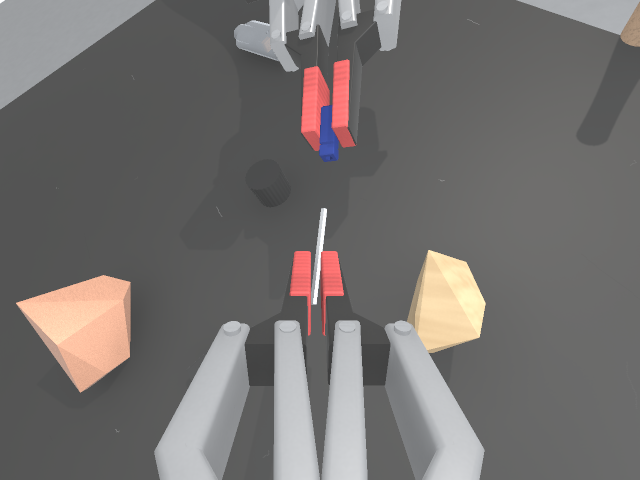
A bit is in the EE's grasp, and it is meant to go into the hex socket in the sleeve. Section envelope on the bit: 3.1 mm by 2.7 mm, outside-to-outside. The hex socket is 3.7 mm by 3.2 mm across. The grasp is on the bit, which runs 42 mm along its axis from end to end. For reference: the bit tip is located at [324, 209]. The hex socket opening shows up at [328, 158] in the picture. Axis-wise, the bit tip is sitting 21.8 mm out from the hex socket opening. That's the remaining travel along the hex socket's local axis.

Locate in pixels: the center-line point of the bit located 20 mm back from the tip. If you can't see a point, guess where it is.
[319, 252]
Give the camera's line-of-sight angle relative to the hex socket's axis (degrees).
64.4°
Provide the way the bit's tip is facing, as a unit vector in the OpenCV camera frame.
[0.11, -0.94, 0.31]
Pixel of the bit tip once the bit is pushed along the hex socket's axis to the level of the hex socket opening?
[325, 162]
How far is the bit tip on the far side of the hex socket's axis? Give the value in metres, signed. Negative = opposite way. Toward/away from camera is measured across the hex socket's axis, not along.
0.005
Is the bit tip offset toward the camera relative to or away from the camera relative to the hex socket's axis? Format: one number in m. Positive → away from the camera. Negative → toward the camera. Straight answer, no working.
0.005
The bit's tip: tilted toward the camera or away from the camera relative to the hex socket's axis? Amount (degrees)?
Away, 8.3°
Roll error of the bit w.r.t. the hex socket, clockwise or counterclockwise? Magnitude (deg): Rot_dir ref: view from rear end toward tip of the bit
Unclear from this view: somewhere between 75.0° clockwise and 8.0° clockwise. A closer look or another angle would help.
